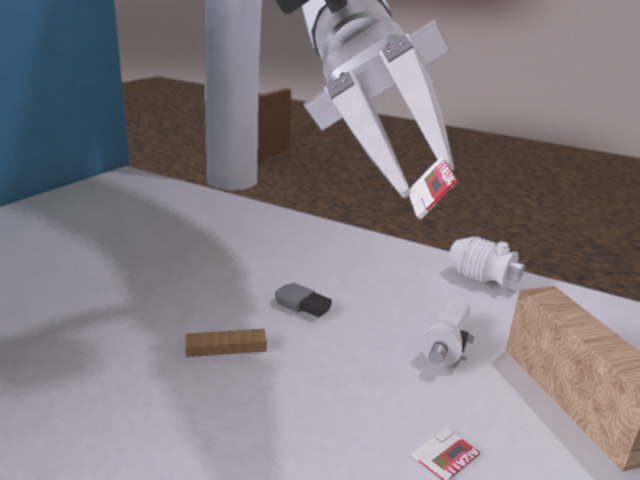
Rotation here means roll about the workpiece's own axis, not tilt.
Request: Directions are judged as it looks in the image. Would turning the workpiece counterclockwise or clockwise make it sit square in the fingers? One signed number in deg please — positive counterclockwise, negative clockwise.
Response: -18

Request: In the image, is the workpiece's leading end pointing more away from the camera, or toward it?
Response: toward
